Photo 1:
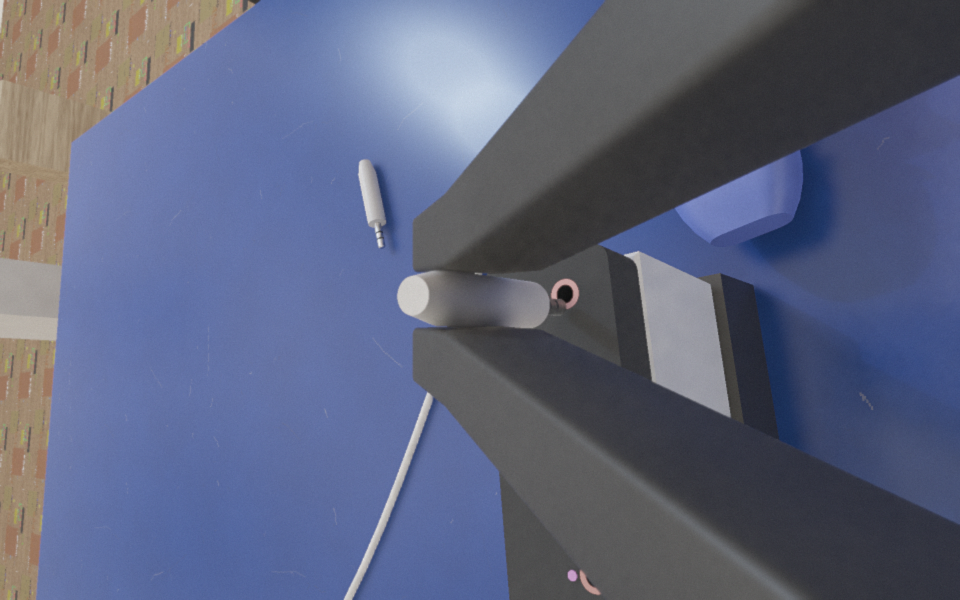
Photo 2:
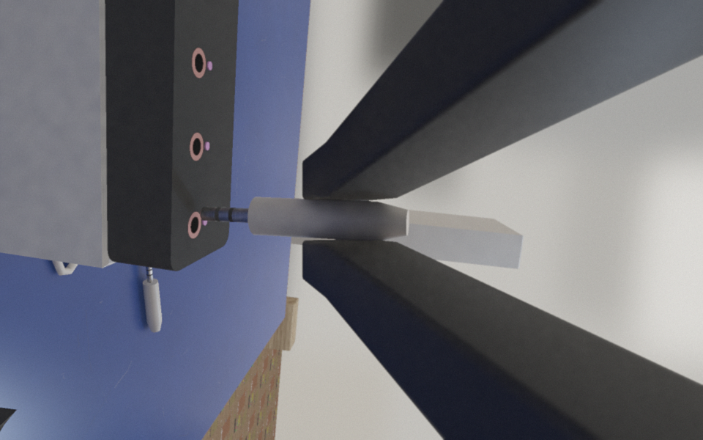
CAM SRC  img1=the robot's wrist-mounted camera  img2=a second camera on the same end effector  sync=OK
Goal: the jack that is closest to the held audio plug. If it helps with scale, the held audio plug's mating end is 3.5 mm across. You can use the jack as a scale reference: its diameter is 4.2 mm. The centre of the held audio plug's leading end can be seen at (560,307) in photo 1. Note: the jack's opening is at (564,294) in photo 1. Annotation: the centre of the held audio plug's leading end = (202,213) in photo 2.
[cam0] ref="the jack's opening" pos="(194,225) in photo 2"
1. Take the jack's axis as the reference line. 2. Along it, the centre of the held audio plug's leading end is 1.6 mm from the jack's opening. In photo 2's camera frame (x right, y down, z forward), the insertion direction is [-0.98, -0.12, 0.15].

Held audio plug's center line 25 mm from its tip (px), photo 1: (499,302)
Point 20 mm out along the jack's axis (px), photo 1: (514,280)
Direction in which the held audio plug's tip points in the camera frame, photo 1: [0.54, 0.04, 0.84]
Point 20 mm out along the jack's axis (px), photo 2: (272,235)
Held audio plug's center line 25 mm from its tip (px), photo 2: (299,217)
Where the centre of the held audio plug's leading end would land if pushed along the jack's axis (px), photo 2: (196,212)
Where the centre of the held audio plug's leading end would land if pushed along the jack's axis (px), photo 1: (563,308)

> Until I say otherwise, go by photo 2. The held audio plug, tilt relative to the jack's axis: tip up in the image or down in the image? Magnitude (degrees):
4 deg down

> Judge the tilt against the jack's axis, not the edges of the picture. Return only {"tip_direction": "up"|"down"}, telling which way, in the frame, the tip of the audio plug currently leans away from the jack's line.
{"tip_direction": "down"}

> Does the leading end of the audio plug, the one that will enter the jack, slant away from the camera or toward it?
away

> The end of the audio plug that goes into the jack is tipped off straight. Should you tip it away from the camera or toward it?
toward

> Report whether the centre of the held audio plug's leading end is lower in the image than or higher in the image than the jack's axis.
Higher
